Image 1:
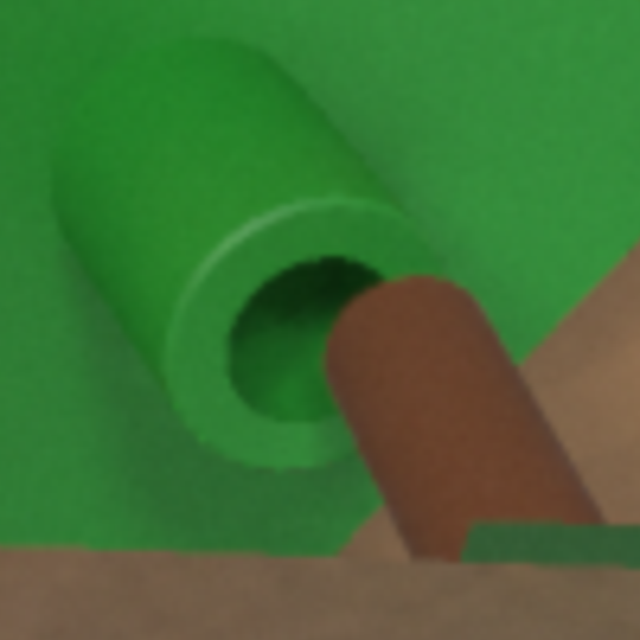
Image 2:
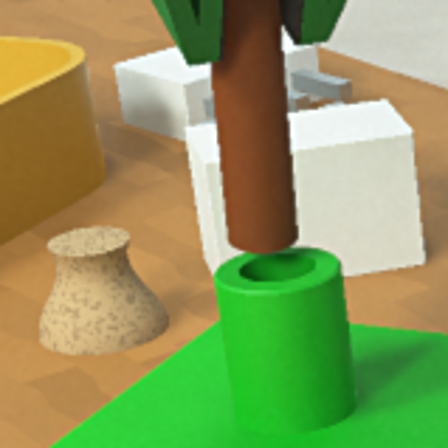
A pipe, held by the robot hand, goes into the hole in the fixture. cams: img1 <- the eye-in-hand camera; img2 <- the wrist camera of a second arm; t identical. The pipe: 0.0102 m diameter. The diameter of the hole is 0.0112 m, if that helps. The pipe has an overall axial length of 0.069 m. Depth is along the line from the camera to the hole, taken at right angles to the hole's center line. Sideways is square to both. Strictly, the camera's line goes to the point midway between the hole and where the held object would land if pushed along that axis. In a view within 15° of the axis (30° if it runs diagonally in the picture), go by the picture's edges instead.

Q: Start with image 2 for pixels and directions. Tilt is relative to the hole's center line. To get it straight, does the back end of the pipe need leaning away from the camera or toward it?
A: Away from the camera
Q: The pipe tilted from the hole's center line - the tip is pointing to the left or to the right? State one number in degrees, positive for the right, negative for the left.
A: -2.5
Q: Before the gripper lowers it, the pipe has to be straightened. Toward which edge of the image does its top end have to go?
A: Left
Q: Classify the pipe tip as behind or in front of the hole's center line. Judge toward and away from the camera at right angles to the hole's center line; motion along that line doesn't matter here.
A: behind
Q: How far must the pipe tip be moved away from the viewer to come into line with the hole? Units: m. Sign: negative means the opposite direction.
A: -0.004
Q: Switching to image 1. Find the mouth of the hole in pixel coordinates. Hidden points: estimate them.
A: [315, 341]
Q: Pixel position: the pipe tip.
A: [408, 352]
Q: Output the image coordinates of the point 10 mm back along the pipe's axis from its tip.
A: [457, 446]
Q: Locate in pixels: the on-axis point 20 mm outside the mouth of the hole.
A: [453, 526]
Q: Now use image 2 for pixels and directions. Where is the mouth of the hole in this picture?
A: [277, 267]
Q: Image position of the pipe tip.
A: [263, 237]
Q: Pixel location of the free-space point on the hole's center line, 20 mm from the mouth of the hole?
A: [258, 133]
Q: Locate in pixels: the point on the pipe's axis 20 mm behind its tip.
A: [251, 107]
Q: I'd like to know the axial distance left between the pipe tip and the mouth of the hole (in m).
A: 0.003
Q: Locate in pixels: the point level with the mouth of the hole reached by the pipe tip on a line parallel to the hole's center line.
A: [266, 258]
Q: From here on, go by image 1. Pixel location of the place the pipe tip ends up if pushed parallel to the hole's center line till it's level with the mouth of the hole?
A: [386, 325]
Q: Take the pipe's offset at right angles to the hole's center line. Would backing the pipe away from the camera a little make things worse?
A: Yes
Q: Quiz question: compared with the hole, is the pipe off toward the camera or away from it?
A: Away from it
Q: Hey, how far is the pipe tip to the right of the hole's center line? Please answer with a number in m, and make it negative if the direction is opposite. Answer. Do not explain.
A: 0.004
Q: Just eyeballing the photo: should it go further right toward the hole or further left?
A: It should go further left.
